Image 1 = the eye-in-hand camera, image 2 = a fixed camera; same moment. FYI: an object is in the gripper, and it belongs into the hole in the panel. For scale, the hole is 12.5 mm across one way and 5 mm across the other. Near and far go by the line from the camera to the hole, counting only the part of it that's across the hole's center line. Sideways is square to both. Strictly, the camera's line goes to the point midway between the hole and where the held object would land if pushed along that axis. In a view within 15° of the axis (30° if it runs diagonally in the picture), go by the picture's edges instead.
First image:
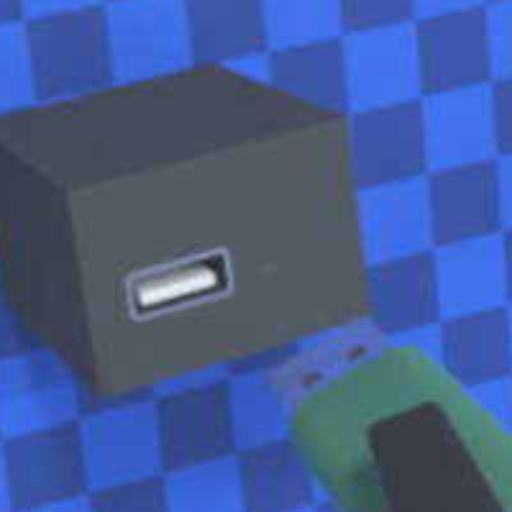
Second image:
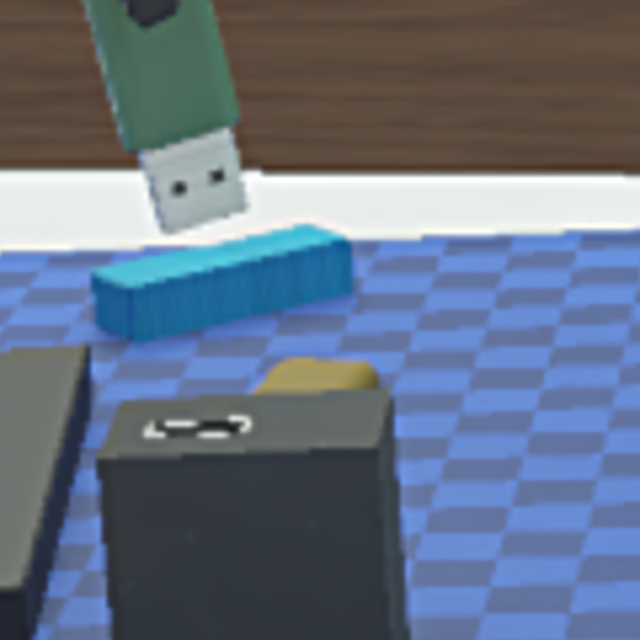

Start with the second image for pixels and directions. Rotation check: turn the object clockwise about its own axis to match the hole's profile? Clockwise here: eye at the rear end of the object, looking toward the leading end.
yes

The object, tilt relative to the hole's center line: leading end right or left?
right

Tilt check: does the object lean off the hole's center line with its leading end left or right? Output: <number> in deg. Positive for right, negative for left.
10.1

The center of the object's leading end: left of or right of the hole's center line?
right

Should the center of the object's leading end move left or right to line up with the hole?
left

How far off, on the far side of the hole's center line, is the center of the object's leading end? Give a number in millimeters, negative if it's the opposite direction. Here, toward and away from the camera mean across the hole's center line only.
-0.3

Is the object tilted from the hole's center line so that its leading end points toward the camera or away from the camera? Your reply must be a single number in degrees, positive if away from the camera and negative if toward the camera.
-1.2

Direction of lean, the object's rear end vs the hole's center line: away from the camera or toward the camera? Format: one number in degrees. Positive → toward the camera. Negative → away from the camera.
-1.2

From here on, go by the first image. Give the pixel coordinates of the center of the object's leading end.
(323, 360)

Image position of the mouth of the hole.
(179, 284)

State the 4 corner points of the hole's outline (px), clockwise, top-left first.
(129, 278), (223, 251), (229, 289), (135, 317)

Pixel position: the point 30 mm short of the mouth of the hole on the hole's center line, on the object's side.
(306, 376)

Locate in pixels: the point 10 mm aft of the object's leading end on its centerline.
(359, 402)

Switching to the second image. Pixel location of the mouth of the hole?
(197, 428)

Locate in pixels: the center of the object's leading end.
(205, 221)

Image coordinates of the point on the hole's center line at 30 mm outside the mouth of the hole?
(180, 209)

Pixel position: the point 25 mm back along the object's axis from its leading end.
(157, 40)

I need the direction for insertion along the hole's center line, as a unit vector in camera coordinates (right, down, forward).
[0.07, 0.98, 0.19]

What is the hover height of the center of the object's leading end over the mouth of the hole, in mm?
28.2 mm

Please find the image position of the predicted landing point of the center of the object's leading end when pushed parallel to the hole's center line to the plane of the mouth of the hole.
(221, 427)

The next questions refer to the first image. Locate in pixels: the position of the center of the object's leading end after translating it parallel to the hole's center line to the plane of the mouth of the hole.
(203, 276)
